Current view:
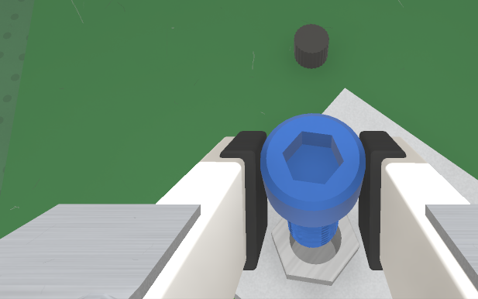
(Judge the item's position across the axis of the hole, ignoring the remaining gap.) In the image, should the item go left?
No

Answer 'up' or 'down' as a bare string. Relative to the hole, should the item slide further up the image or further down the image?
down

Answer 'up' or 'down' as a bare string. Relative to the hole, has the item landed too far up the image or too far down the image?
up

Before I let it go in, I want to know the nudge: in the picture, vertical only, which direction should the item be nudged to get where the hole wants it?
Down

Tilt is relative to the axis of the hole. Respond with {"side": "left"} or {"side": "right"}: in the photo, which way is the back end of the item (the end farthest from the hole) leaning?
{"side": "left"}

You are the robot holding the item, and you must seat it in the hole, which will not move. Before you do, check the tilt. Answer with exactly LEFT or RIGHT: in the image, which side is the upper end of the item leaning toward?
LEFT

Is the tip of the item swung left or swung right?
It's swung right.

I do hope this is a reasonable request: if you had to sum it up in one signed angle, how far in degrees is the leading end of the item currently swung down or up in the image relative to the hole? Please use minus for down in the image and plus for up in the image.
-2°

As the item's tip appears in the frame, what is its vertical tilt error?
Tip tilted down

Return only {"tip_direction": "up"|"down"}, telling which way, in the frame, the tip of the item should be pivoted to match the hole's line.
{"tip_direction": "up"}
